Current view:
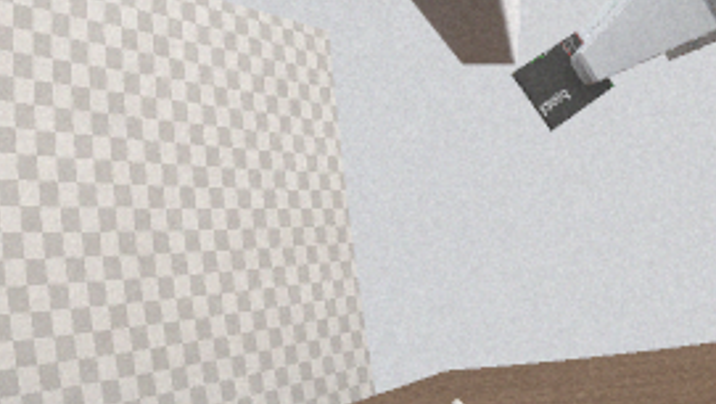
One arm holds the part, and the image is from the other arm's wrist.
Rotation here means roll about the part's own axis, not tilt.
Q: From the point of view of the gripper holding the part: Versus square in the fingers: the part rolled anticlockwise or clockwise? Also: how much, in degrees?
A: Clockwise, 7°
